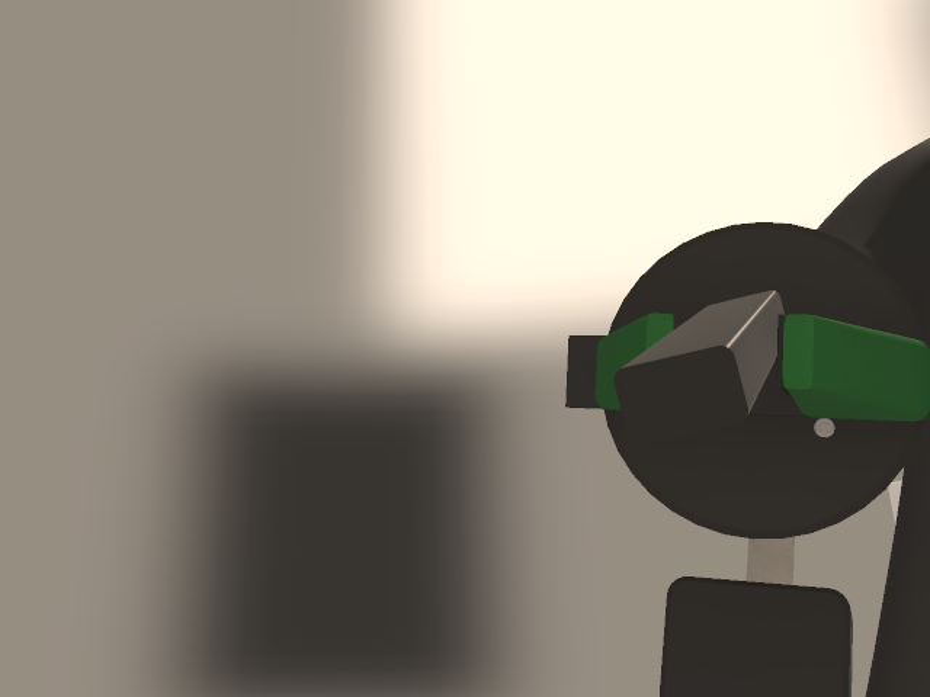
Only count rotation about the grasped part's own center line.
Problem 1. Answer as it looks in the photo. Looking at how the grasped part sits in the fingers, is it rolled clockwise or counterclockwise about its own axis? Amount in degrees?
counterclockwise, 14 deg
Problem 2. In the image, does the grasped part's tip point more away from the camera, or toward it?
toward
